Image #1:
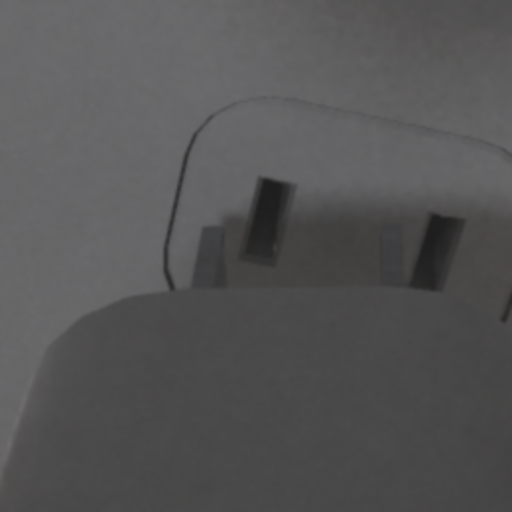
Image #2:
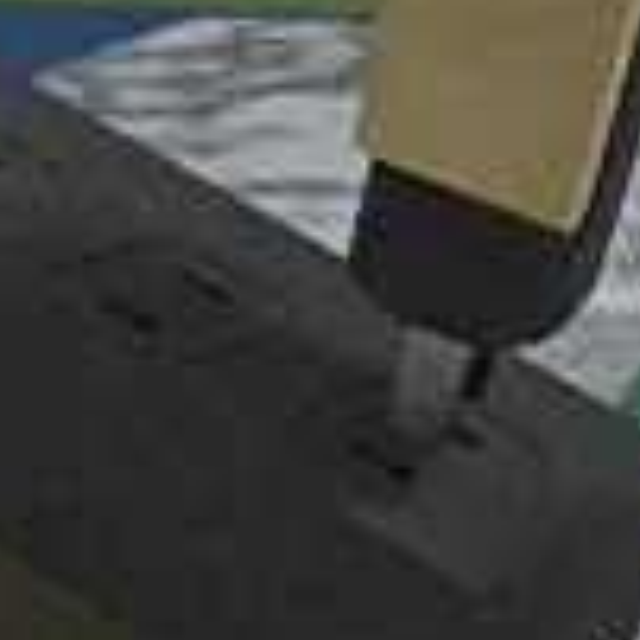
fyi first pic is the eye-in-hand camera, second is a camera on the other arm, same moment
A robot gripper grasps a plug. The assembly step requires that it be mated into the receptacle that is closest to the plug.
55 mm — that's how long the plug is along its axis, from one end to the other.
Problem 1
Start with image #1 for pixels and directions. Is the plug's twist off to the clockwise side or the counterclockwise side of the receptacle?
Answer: counterclockwise
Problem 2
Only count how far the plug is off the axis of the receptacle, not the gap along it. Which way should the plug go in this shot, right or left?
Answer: It should go right.
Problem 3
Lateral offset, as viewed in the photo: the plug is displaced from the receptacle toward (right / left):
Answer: Left
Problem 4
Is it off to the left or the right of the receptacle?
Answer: left
